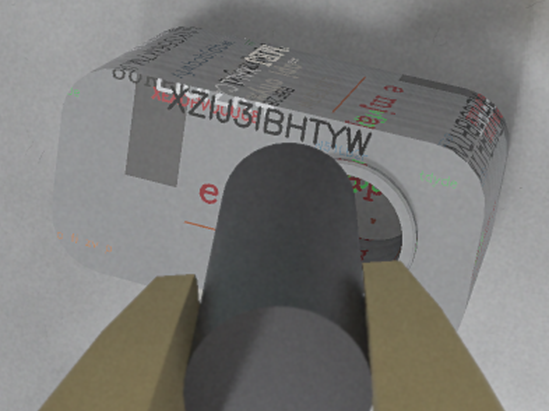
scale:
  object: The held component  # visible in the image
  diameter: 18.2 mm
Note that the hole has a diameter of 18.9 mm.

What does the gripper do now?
Swing the held component's rear end 15° to the left, pivoting on its tip. Move the held component 2.6 mm to the right and 10.8 mm toward the bottom of the picture. Then guide it straight in.

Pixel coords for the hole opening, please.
x=341, y=233

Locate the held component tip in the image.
x=288, y=206

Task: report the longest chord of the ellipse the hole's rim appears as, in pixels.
125 px

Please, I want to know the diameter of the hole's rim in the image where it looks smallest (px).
112 px

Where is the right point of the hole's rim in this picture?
x=402, y=239

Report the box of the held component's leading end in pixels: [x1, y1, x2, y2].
[221, 142, 355, 268]

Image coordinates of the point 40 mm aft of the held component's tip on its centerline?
x=280, y=346

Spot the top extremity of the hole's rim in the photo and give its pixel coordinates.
x=341, y=173

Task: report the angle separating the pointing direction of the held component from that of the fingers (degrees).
0°

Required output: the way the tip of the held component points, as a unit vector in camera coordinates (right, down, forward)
[-0.02, -0.22, 0.97]

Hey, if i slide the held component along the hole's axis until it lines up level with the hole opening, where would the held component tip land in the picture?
x=324, y=163
